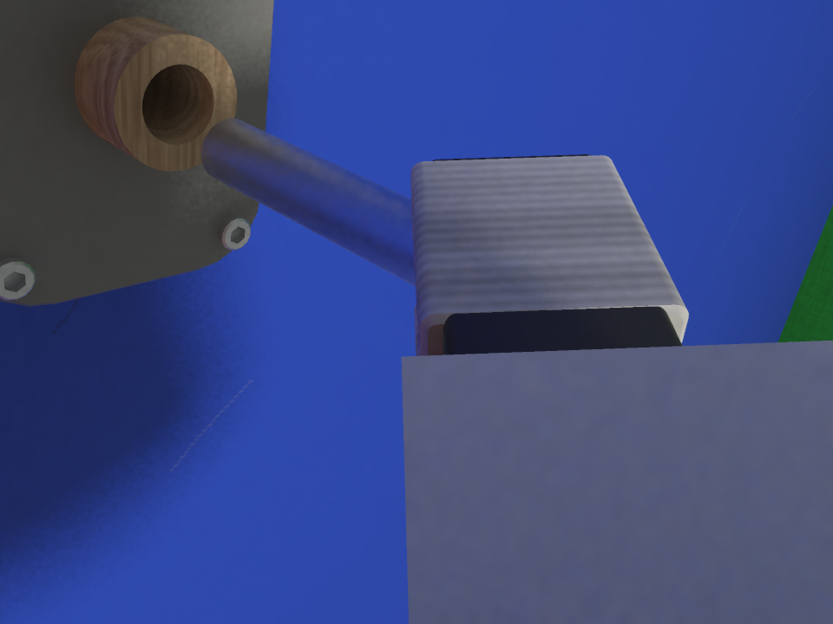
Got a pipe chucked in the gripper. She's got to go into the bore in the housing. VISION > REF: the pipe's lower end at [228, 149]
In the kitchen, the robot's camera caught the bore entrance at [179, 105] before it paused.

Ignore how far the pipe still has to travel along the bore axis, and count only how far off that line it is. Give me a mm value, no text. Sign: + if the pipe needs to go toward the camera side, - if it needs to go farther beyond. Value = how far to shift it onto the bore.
5.0
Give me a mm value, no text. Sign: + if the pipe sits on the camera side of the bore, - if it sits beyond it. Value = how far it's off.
-5.0
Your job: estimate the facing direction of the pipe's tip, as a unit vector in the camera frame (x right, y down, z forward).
[-0.75, -0.42, 0.52]
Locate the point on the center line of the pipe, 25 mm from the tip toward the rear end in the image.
[378, 224]
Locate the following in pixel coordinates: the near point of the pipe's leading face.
[204, 138]
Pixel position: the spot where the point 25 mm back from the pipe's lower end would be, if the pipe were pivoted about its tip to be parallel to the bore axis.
[371, 224]
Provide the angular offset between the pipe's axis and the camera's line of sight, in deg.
41 degrees
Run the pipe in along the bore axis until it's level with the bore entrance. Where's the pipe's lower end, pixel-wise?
[204, 137]
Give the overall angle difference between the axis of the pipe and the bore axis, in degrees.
3 degrees
